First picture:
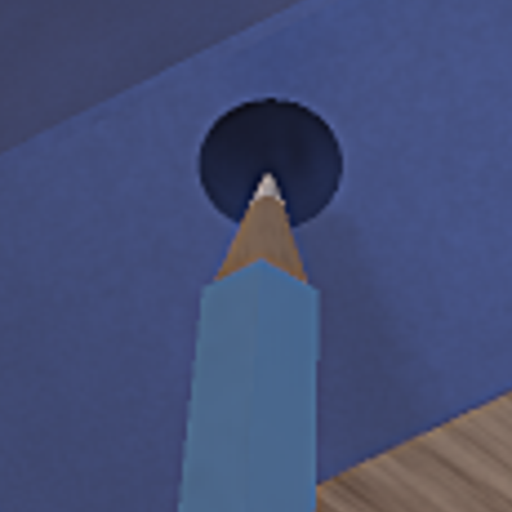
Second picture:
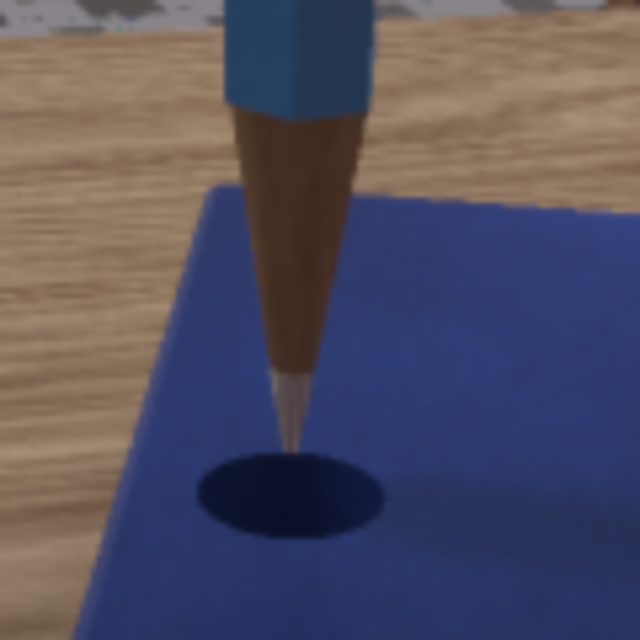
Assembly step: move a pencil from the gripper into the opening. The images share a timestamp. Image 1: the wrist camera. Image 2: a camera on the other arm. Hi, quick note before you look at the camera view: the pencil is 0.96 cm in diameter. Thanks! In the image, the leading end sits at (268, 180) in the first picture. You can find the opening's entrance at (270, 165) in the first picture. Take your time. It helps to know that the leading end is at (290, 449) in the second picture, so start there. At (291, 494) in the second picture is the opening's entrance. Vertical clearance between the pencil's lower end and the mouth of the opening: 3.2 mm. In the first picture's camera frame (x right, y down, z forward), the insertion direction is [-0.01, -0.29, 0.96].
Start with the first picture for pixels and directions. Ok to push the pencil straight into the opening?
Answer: Yes. It's lined up and straight, so push it straight in.
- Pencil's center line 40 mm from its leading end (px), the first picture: (252, 445)
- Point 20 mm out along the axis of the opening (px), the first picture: (264, 281)
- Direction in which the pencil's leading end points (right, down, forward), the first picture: [-0.01, -0.28, 0.96]
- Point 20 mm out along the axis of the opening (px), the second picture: (301, 194)
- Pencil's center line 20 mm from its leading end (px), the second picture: (298, 143)
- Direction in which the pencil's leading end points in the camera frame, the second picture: [-0.07, 0.86, 0.50]
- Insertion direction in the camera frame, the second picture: [-0.07, 0.86, 0.51]
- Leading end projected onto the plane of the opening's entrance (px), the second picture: (288, 494)
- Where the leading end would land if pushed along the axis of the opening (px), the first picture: (269, 163)
